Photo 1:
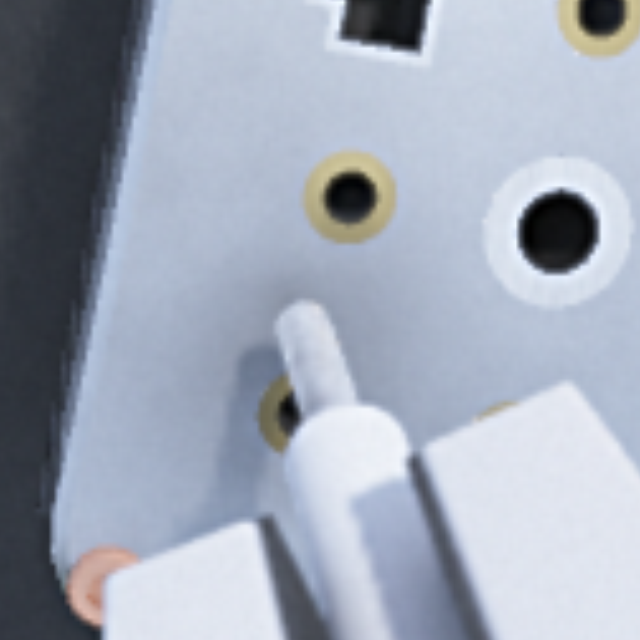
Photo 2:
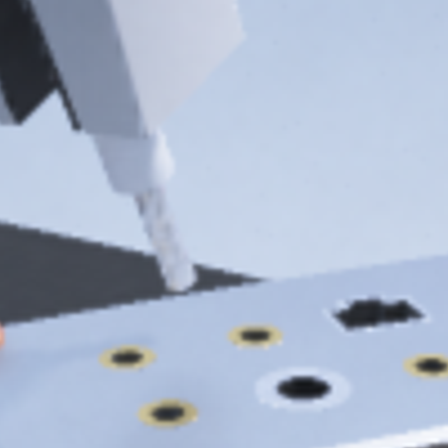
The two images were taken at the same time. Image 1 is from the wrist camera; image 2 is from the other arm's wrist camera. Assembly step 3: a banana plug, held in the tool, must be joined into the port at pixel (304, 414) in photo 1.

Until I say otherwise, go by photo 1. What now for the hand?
Swing the banana plug's tail end 5° to the left and 19° toward the top of the picture, pivoting on its tip. Shift the banana plug 1.3 mm to the right and 9.4 mm toward the bottom of the picture. Then slide it straight in.
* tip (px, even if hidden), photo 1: (301, 321)
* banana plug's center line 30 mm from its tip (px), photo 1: (380, 564)
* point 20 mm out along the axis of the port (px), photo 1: (332, 485)
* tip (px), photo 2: (182, 283)
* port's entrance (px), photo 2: (127, 357)
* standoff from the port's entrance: 7.9 mm
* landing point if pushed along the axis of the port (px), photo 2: (185, 337)
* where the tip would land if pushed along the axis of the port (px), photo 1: (291, 300)
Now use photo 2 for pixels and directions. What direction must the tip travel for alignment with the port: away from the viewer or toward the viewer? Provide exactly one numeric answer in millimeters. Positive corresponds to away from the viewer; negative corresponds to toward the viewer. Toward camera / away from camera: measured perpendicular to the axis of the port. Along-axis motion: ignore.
-5.4
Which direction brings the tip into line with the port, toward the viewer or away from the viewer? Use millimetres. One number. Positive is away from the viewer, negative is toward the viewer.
-5.4
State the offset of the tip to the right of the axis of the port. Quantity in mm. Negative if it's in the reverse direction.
7.8
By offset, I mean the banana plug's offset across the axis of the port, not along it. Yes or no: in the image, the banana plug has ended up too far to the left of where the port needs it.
No
